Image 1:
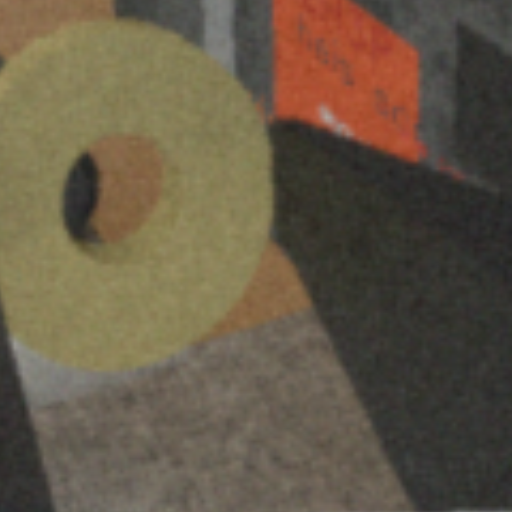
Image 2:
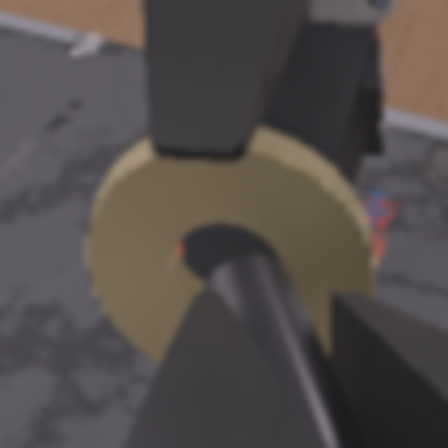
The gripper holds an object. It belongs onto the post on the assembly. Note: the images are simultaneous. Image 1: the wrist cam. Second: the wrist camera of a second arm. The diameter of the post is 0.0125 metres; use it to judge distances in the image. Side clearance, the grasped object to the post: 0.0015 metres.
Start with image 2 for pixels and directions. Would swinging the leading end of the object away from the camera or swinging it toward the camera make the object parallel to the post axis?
away
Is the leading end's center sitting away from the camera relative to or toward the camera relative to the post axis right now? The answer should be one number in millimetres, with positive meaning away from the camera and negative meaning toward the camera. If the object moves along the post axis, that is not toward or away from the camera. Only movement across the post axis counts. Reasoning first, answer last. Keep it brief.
Leading end at [227, 270], post at [243, 282]
Gap along the axis ≈ 7.3 mm
Pushed straight on, it lands at [241, 311]
Its miss has a component of 26.3 px away from the camera
Scale that way ≈ 5.73 px/mm
Offset = 26.3 / 5.73 = 4.6 mm
So: 4.6
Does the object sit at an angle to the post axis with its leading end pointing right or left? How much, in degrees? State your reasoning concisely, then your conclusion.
Leading end at [227, 270]
10 mm back along its center line: [232, 225]
If it were straight, that would be at [208, 220]
The difference has a component of 20.1 px right
At about 6.84 px/mm, that's 20.1 / 6.84 = 2.9 mm
Its tail end leans asin(2.9 / 10) = 17° that way, so its leading end points left
So: left, 17°
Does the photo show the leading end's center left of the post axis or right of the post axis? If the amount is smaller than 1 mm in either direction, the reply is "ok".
left
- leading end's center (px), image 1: [105, 180]
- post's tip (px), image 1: [56, 184]
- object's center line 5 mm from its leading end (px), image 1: [121, 197]
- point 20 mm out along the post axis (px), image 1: [90, 195]
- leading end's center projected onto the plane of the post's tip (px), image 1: [92, 176]
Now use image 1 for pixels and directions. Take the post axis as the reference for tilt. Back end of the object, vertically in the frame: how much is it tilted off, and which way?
19°, down
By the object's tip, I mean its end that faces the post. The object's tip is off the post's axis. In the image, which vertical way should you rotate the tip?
Down
